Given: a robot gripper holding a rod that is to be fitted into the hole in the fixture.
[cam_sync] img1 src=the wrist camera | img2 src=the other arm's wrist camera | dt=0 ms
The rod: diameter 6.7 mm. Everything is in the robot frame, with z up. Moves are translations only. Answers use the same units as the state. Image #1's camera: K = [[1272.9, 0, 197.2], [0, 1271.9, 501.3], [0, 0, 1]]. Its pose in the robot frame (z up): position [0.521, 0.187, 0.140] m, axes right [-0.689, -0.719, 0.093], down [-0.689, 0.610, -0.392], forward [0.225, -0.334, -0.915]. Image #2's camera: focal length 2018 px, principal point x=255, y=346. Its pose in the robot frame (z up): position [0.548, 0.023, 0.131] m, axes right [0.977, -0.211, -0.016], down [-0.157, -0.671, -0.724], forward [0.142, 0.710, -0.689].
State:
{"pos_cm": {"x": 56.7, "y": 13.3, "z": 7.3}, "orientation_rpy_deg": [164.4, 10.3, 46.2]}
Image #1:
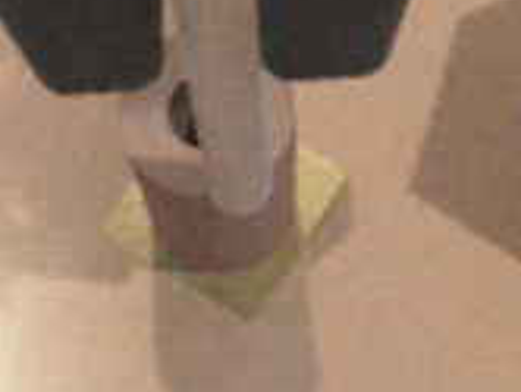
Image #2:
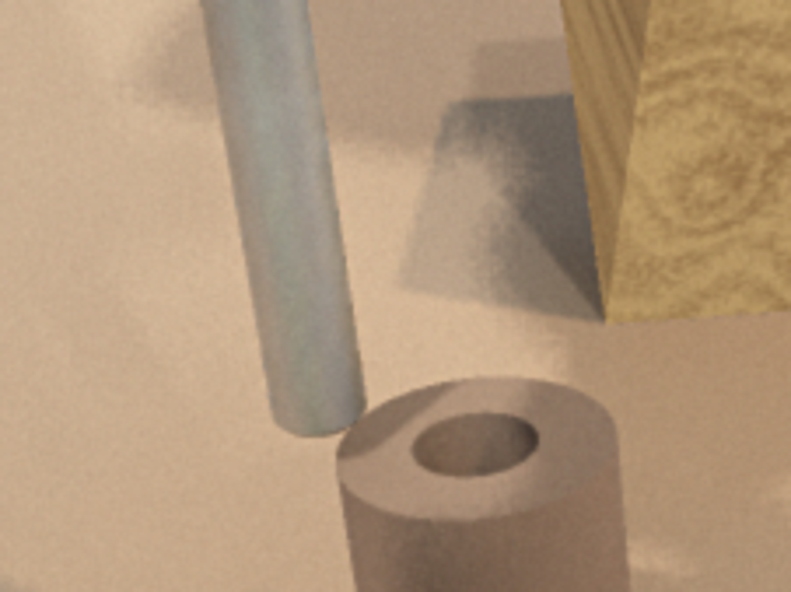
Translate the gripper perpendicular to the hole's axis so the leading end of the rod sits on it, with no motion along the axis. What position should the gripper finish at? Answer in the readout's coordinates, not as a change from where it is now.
{"x": 57.7, "y": 12.9, "z": 7.5}
